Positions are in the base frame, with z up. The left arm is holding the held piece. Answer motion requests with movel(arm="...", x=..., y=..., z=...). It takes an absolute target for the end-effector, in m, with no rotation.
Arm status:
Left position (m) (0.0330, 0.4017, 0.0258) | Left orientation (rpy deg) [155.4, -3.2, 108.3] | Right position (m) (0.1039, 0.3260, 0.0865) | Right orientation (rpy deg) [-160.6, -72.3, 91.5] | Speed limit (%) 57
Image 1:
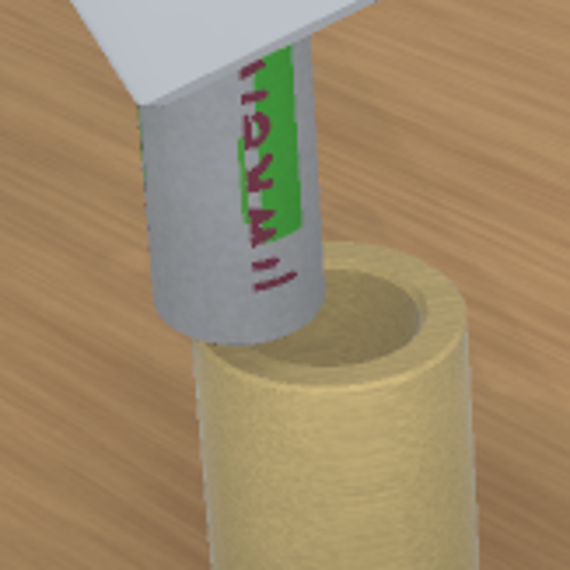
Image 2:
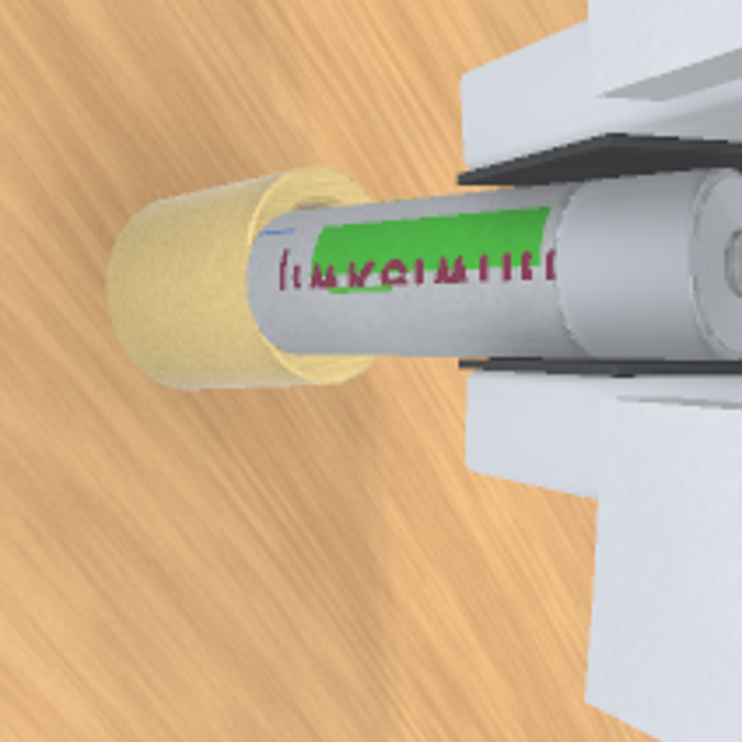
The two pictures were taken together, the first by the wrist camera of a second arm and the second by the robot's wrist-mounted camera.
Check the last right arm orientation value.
[-160.6, -72.3, 91.5]
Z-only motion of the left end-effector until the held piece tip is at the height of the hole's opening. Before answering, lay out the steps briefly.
Now at (0.0330, 0.4017, 0.0258)
Move by (0.0000, 0.0000, -0.0027)
x: 0.0330 + 0.0000 = 0.0330
y: 0.4017 + 0.0000 = 0.4017
z: 0.0258 - 0.0027 = 0.0231
Answer: movel(arm="left", x=0.0330, y=0.4017, z=0.0231)
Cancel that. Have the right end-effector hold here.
movel(arm="right", x=0.1039, y=0.3260, z=0.0865)
